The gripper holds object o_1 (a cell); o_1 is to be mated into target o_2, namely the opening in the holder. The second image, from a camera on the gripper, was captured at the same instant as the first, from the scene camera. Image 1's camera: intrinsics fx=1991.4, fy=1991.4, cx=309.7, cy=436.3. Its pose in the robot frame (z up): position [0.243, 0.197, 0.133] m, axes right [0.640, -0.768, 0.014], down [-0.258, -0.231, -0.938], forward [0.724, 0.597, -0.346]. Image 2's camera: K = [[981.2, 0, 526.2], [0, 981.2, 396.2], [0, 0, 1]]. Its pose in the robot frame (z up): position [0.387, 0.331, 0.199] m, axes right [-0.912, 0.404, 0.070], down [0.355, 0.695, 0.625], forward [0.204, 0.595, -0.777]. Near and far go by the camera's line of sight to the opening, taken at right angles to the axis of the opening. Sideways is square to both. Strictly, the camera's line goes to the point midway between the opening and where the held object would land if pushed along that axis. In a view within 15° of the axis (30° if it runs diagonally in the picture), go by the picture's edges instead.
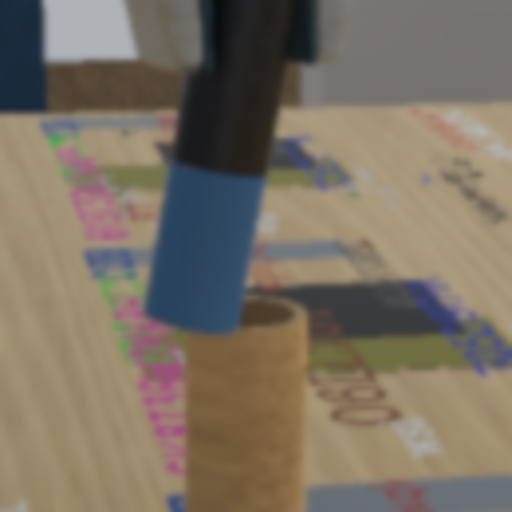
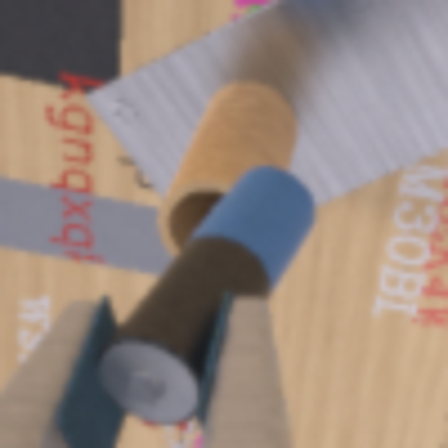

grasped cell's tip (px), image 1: (189, 322)
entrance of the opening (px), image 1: (245, 313)
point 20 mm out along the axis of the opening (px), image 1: (245, 184)
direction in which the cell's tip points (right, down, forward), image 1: [-0.19, 0.94, 0.27]
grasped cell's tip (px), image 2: (275, 204)
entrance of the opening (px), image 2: (214, 230)
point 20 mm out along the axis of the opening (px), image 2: (191, 294)
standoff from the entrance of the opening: 1 mm
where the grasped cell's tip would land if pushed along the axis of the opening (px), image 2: (276, 200)
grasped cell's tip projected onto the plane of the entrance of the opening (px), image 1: (189, 331)

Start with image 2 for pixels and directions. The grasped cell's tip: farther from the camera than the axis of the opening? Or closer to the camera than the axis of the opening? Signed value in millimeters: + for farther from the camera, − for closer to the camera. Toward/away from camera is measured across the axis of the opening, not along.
-10

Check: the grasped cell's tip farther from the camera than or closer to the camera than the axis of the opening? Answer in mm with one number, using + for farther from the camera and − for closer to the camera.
-10

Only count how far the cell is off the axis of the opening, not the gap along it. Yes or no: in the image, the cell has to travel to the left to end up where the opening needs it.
Yes

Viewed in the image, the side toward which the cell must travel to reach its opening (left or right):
Left

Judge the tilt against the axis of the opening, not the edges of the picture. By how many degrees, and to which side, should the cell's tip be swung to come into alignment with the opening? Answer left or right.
11 degrees, left

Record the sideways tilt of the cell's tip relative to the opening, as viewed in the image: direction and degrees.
Right, 11°

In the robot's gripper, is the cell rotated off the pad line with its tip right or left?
right

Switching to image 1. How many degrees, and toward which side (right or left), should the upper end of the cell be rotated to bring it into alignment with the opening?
11° to the left

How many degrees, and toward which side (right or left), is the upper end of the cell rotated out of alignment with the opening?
11° to the right
